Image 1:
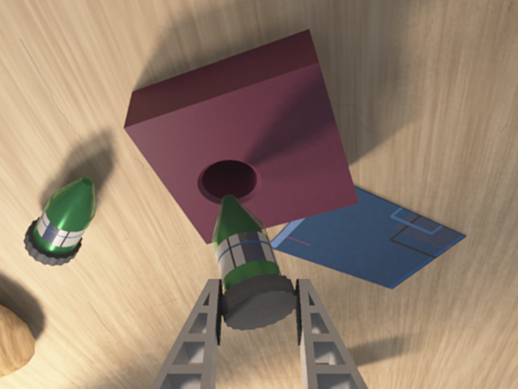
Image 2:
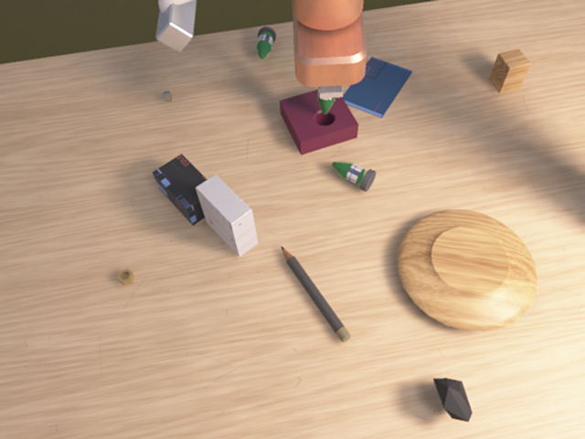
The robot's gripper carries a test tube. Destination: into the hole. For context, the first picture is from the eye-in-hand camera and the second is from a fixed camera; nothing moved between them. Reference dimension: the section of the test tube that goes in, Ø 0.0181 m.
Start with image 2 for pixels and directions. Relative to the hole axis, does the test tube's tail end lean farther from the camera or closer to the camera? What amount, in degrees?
12° farther
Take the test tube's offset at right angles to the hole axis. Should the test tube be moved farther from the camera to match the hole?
Yes
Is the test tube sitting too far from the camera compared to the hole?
No
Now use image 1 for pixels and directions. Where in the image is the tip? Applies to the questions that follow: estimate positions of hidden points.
[228, 198]
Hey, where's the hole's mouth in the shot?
[229, 183]
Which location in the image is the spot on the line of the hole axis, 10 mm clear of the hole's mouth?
[230, 203]
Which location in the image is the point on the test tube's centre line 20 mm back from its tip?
[241, 244]
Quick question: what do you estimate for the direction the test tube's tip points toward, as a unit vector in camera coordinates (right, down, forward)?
[-0.26, -0.74, 0.62]
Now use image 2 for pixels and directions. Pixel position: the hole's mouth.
[324, 117]
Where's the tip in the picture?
[324, 113]
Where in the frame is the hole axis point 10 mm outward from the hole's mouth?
[324, 111]
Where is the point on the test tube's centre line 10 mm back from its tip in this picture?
[325, 104]
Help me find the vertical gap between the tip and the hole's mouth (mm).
7.6
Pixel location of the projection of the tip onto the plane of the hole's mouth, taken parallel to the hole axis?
[324, 118]
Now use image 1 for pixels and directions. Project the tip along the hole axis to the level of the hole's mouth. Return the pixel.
[228, 183]
